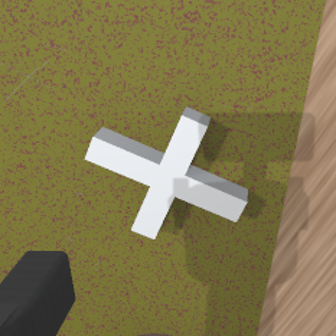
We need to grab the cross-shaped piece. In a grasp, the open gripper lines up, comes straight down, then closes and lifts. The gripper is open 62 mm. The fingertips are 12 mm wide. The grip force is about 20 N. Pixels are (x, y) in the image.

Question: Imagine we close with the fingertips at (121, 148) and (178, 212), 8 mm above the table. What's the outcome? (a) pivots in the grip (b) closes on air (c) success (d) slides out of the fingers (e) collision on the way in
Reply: e
